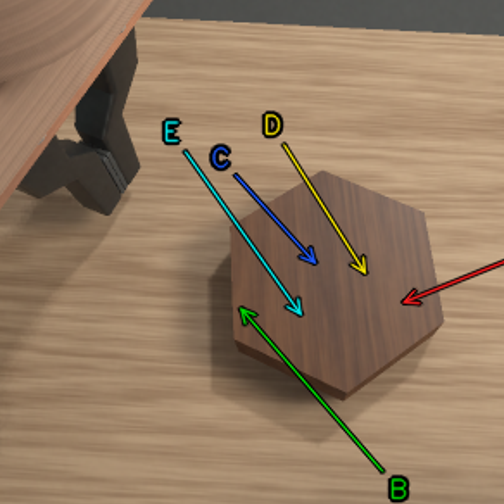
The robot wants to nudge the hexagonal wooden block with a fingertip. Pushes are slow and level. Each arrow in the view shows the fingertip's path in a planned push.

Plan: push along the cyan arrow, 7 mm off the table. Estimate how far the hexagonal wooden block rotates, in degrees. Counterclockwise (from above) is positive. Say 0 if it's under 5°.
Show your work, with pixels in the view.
The push goes from (185, 151) to (300, 313).
In the view, it goes mostly down.
The center of mass is at (332, 281).
The push's line passes left of the center of mass.
Pushing down, left of the center of mass, turns it counterclockwise.
Answer: 37
